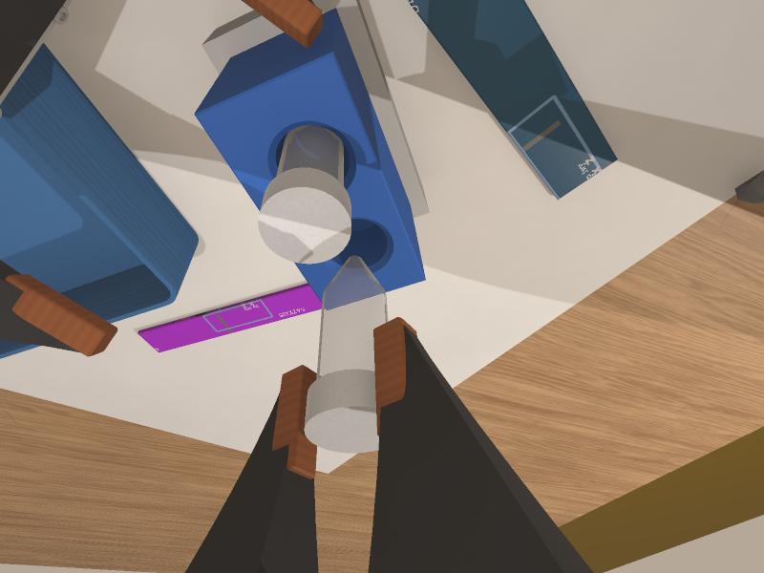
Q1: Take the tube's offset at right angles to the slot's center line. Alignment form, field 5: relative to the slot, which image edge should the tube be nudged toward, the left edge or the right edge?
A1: Right edge

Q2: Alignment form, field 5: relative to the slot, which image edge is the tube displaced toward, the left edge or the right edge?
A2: Left edge

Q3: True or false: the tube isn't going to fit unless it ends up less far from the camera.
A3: False

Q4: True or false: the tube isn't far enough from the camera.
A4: True

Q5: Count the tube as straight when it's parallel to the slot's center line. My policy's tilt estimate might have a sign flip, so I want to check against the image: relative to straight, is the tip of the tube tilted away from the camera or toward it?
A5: The tip is tilted toward the camera.

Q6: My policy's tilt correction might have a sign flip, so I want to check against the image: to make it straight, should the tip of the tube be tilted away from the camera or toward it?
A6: The tip should be tilted away from the camera.
